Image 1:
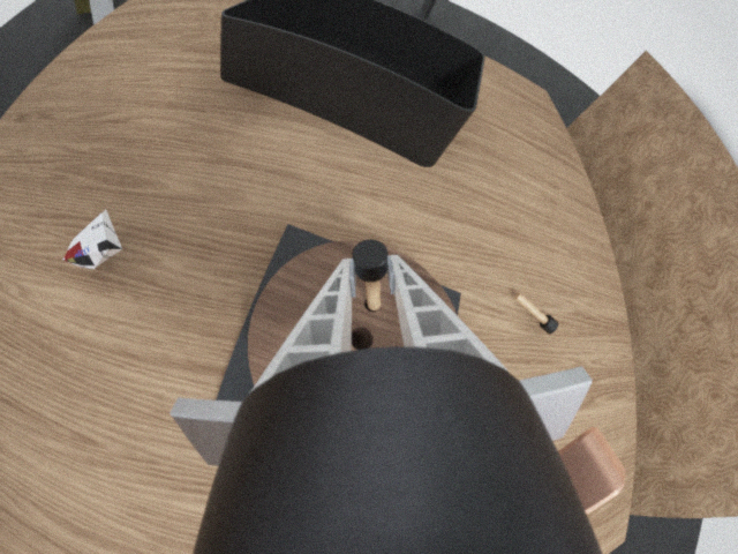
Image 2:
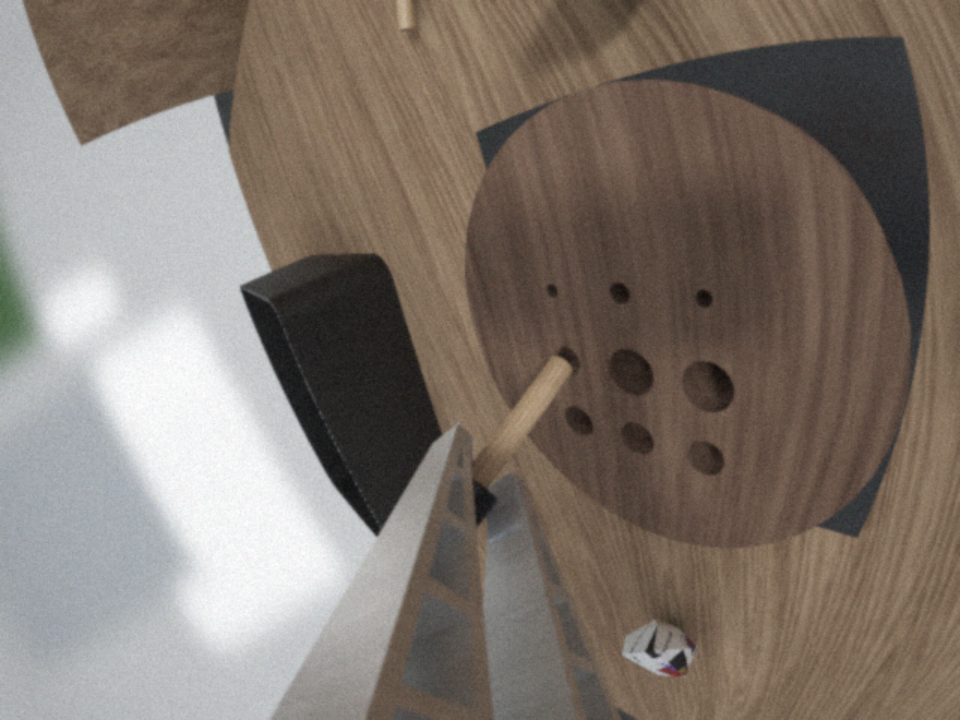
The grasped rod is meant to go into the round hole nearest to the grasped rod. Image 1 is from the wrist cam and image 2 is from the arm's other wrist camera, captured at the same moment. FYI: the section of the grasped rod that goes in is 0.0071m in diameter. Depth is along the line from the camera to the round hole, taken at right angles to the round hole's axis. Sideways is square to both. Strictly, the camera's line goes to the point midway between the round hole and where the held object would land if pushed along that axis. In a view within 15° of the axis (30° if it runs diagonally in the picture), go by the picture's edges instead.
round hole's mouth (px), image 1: (371, 304)
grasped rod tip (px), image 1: (374, 304)
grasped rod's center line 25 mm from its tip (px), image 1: (372, 283)
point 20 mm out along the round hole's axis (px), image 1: (383, 293)
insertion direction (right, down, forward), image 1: [-0.30, 0.36, 0.88]
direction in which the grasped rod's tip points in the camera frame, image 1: [0.05, 0.48, 0.87]
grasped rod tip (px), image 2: (561, 364)
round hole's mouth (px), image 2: (567, 360)
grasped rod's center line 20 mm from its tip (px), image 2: (520, 421)
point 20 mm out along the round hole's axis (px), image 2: (519, 395)
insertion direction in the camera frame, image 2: [0.73, -0.44, 0.52]
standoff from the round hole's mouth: 3.4 mm
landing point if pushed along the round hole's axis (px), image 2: (568, 359)
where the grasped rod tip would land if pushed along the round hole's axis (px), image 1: (372, 306)
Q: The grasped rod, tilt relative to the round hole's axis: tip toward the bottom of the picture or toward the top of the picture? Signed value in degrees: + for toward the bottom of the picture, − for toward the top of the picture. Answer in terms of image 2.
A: -16
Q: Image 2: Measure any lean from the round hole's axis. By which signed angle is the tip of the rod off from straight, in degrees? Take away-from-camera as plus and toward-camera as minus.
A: -14°
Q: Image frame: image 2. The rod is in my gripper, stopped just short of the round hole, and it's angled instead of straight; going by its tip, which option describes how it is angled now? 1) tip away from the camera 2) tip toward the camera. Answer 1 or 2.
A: 2
